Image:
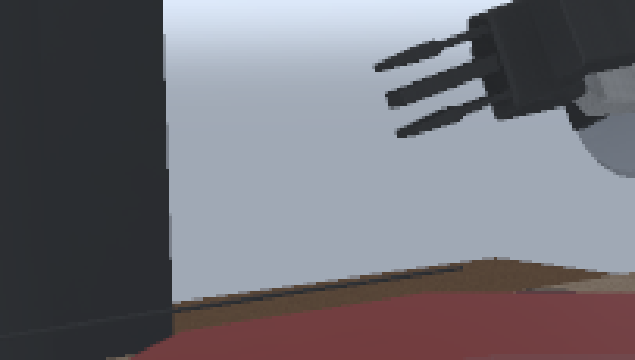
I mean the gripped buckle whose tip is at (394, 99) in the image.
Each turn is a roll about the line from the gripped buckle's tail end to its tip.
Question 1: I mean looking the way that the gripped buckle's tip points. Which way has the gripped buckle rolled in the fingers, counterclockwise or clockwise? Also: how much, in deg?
Counterclockwise, 14 degrees

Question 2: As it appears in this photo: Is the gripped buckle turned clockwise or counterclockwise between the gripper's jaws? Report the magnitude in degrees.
Clockwise, 14 degrees
